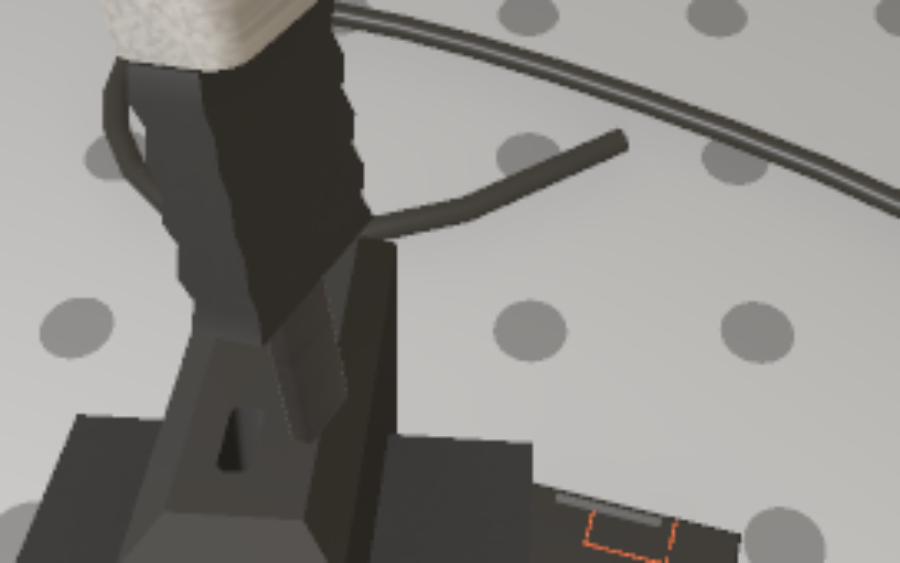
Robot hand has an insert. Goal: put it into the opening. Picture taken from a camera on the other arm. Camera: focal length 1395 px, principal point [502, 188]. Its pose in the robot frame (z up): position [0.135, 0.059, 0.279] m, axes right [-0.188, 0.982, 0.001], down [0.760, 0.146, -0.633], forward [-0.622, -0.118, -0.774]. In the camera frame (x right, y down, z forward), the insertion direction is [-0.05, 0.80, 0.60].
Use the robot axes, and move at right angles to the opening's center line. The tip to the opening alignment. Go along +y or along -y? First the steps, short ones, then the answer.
Move right ≈ -4.2 mm, along [-0.34, 0.94, -0.09]
Move farther from the camera ≈ 2.0 mm, along [-0.91, -0.35, -0.23]
y: -4.2 × 0.94 + 2.0 × -0.35 = -4.6 mm
Final answer: -y

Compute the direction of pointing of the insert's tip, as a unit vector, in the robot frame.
[0.28, 0.15, -0.95]

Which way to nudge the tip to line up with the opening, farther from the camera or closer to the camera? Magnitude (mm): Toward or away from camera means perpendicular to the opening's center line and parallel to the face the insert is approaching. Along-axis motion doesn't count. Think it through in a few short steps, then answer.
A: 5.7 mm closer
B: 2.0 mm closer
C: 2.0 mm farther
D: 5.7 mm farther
Tip at [320, 416], opening at [240, 438]
Gap along the axis ≈ 3.2 mm
Pushed straight in, it lands at [322, 459]
Its miss has a component of 28.4 px closer to the camera
Scale that way ≈ 13.99 px/mm
Offset = 28.4 / 13.99 = 2.0 mm
Final answer: C

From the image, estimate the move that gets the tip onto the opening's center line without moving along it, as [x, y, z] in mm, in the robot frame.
[-0.4, -4.6, -0.1]

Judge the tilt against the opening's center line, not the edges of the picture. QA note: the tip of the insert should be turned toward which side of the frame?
Left

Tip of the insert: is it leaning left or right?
Right.

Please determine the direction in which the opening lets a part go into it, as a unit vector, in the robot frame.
[0.25, 0.00, -0.97]

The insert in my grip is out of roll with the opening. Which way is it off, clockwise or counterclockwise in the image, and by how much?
Clockwise, by 21°.

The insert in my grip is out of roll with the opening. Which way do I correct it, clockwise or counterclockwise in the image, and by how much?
Counterclockwise, by 21°.

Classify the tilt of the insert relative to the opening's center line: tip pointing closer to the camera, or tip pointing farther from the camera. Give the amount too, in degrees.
5° closer

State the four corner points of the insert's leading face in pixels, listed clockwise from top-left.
[329, 388], [350, 393], [310, 446], [289, 441]

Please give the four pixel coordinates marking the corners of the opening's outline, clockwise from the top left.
[232, 405], [265, 407], [249, 473], [214, 471]

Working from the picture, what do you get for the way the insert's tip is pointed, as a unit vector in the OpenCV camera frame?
[0.10, 0.83, 0.55]

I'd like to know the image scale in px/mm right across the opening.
19.0

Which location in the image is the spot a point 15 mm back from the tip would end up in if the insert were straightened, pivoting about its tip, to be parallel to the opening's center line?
[310, 183]
